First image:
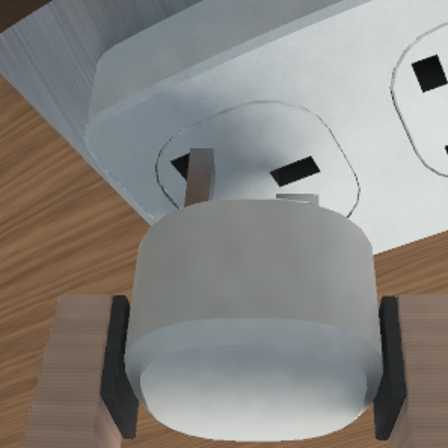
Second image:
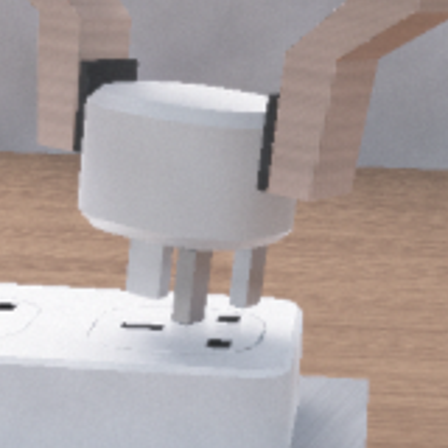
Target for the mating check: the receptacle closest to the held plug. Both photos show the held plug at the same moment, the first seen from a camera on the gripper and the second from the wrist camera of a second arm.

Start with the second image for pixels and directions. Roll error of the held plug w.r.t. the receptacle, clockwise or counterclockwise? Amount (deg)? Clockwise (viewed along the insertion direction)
clockwise, 26°
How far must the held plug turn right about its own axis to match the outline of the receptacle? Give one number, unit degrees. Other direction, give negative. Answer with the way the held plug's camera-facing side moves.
26
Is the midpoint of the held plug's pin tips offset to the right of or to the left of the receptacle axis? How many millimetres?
left, 0.3 mm
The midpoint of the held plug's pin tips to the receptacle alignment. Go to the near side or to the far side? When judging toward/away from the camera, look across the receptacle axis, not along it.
far side
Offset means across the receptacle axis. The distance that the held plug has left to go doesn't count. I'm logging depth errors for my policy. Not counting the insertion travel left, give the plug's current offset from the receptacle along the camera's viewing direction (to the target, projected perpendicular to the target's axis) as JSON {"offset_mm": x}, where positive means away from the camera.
{"offset_mm": -2.2}
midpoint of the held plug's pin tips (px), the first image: [257, 199]
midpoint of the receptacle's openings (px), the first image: [260, 185]
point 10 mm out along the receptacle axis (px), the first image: [263, 223]
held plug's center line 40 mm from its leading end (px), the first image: [254, 391]
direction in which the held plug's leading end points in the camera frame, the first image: [0.00, -0.85, 0.52]
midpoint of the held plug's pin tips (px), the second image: [177, 303]
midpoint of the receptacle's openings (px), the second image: [178, 328]
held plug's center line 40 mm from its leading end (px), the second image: [198, 103]
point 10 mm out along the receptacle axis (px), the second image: [179, 280]
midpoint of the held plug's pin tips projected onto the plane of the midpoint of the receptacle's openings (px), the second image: [176, 330]
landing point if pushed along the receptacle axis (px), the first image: [256, 178]
